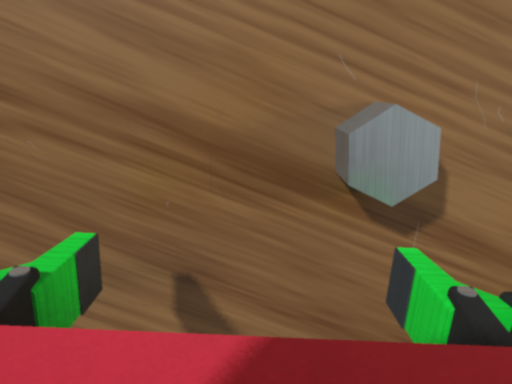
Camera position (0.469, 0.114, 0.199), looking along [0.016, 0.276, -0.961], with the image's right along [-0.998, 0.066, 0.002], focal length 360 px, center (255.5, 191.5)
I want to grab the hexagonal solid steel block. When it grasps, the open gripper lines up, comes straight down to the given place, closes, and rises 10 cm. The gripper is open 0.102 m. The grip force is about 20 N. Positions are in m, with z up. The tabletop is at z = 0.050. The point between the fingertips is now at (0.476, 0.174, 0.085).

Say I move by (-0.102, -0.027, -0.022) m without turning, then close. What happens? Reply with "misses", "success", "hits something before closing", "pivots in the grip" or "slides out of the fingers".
hits something before closing

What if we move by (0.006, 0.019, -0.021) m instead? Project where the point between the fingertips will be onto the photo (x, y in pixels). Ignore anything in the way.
(237, 285)

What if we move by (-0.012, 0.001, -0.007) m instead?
(279, 258)

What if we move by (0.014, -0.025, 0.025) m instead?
(182, 232)
